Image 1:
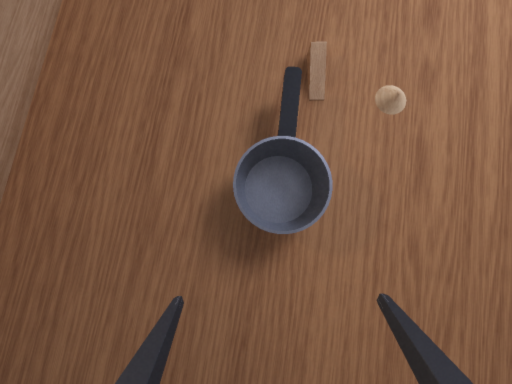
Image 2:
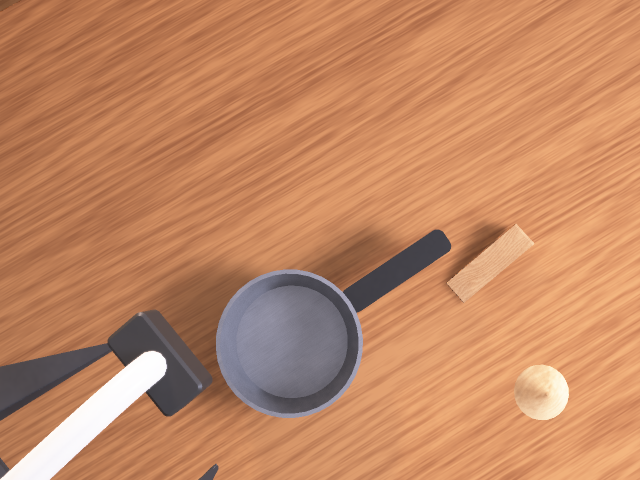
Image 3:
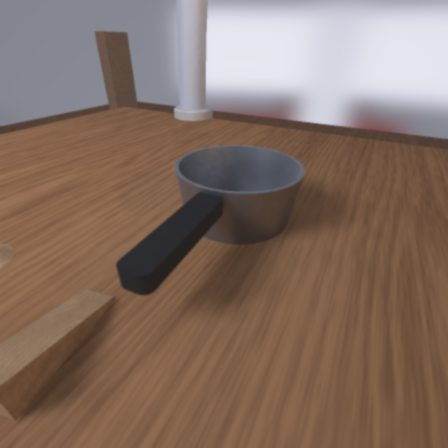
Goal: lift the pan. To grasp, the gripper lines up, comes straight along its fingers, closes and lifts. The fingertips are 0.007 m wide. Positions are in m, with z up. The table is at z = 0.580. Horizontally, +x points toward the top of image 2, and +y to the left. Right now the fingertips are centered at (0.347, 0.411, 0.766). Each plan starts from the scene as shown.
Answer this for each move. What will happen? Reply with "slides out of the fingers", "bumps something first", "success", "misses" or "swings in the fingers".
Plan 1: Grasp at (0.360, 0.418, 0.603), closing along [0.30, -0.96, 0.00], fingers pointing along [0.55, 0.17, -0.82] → swings in the fingers
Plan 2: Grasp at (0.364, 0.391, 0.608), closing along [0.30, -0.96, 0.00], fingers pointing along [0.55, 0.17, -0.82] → swings in the fingers
